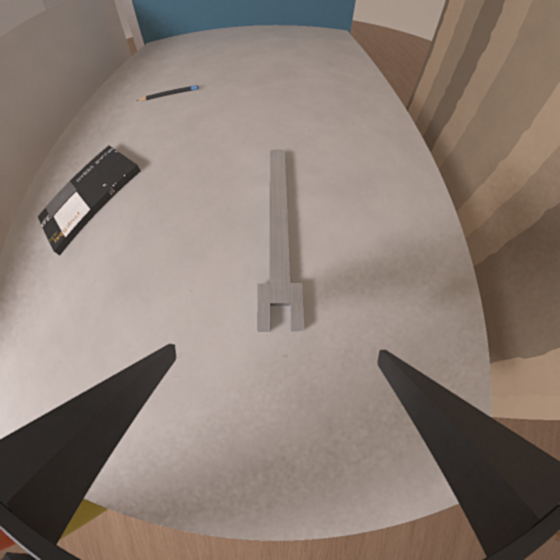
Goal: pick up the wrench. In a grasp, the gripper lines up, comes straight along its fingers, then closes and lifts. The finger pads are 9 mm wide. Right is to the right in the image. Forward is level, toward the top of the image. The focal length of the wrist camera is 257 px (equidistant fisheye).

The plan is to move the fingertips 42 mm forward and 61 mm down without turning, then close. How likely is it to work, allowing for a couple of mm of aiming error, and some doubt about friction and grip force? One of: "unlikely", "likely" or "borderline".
borderline
